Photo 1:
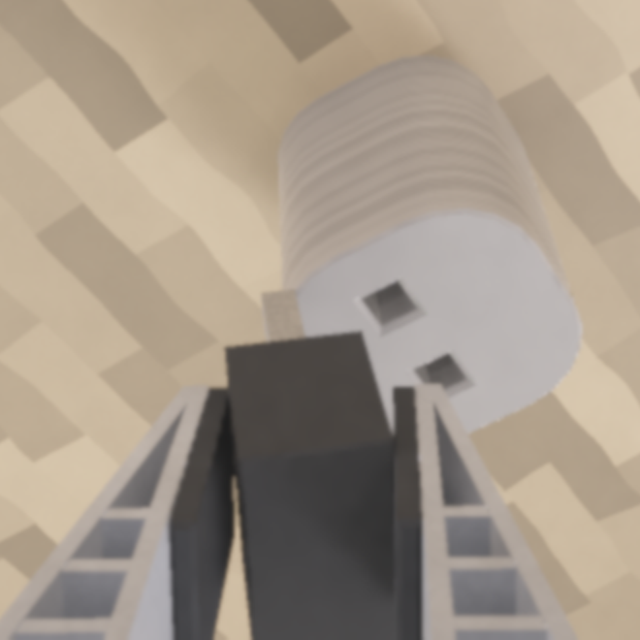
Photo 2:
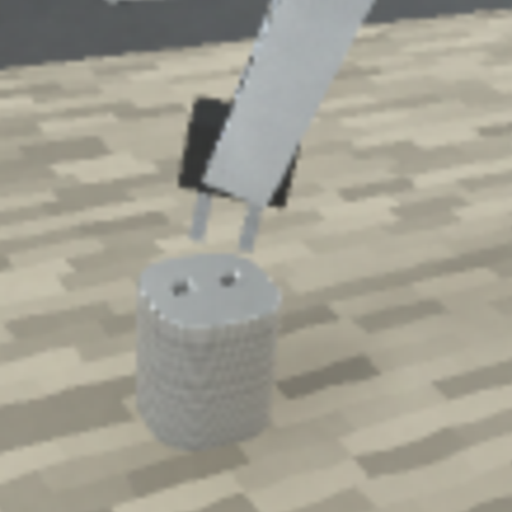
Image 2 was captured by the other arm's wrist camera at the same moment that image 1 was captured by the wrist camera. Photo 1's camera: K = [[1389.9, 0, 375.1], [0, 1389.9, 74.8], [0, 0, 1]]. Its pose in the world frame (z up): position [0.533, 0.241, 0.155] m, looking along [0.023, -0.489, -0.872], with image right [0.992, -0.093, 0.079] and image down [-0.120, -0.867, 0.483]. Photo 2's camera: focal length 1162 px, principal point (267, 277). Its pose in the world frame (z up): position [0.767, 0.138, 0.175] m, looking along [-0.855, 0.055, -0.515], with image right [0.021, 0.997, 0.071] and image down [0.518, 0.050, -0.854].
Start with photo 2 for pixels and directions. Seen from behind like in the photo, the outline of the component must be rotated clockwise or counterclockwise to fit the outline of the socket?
counterclockwise
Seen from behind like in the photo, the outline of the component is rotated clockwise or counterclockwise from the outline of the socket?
clockwise
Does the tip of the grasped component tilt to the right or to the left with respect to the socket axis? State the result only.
left
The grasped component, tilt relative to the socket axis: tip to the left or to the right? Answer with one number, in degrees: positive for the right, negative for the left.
-7
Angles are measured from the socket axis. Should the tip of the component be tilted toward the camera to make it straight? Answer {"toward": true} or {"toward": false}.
{"toward": true}
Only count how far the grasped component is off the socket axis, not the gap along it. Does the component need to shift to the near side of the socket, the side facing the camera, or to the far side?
near
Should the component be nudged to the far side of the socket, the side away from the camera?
No
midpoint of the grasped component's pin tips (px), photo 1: (281, 353)
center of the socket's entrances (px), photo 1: (415, 343)
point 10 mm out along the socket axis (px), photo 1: (425, 405)
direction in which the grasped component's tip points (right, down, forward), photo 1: [-0.17, -0.36, 0.92]
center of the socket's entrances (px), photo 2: (206, 282)
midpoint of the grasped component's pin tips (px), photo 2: (221, 242)
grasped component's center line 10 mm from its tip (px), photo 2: (228, 208)
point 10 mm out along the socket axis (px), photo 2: (208, 244)
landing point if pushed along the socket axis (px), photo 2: (220, 251)
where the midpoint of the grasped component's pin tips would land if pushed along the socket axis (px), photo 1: (281, 338)
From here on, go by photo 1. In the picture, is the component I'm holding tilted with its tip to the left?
Yes
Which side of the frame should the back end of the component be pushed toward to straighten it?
Left
